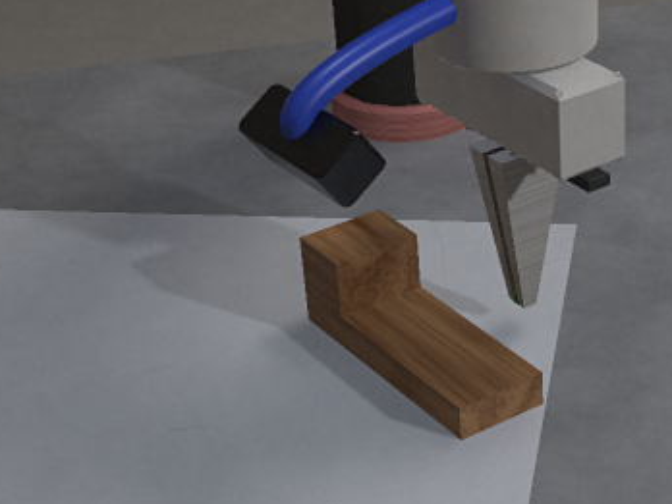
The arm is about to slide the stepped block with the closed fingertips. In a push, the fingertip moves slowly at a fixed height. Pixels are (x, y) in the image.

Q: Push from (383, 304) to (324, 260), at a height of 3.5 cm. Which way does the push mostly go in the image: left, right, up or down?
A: left

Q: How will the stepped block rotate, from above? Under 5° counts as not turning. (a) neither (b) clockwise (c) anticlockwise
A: b
